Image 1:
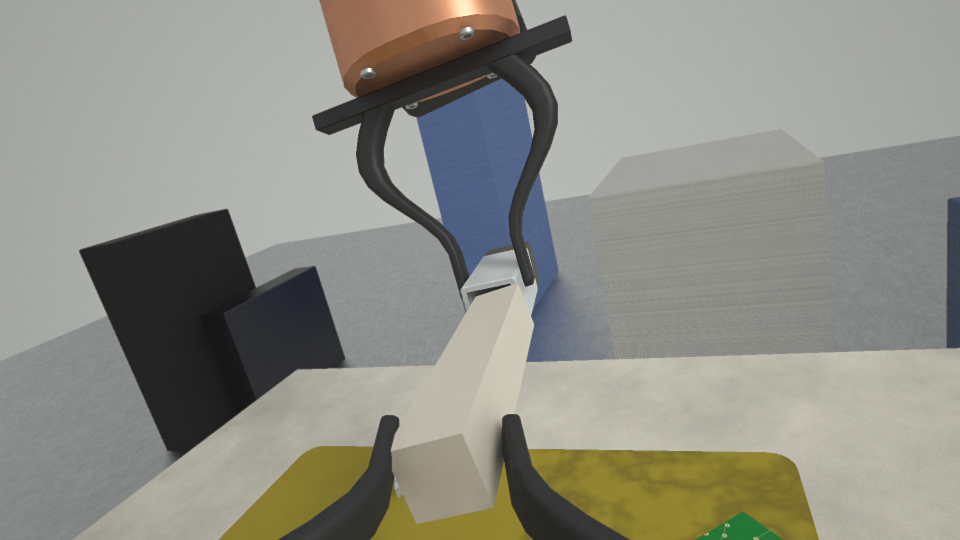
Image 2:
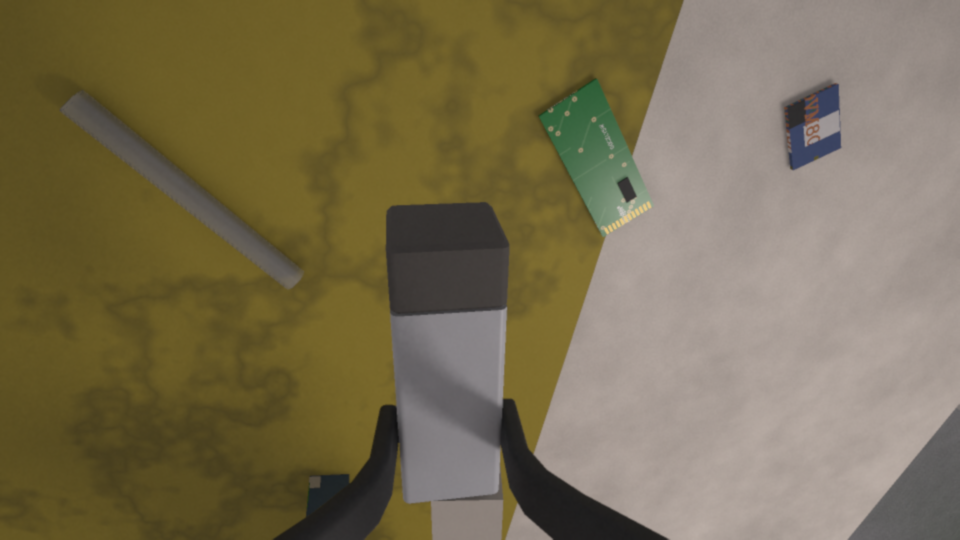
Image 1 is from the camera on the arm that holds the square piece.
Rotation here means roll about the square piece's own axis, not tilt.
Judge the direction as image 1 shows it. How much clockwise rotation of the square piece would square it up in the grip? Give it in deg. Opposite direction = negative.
22
